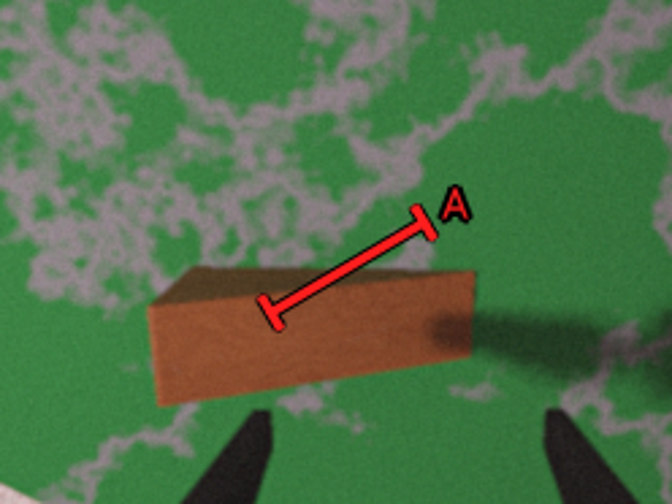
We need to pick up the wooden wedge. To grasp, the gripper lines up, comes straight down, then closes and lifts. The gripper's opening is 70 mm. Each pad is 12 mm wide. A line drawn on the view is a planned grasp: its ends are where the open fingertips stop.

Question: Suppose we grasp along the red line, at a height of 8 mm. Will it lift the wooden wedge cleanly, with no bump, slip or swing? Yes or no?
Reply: No
